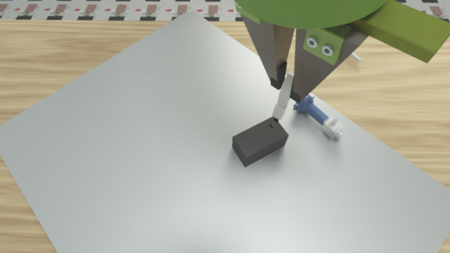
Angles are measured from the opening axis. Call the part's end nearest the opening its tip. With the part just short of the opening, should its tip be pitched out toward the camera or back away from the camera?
Back away from the camera

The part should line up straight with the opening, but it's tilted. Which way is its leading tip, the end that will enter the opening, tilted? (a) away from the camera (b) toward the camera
b

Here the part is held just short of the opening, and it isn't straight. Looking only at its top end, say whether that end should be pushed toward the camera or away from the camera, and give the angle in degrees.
Toward the camera, 2°

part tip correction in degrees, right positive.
2

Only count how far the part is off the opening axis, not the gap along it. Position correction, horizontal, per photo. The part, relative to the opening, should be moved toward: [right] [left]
Left

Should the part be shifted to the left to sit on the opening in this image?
Yes

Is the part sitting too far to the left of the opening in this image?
No
